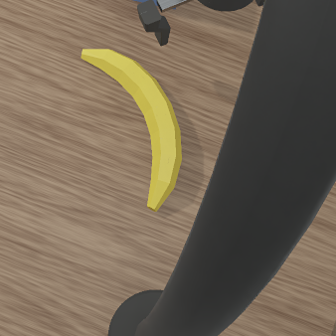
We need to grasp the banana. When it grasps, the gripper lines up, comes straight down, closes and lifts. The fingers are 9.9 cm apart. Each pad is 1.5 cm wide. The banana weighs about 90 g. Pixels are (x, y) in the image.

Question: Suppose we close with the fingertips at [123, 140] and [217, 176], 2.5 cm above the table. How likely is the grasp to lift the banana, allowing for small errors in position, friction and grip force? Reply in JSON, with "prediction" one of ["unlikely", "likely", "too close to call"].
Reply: {"prediction": "unlikely"}
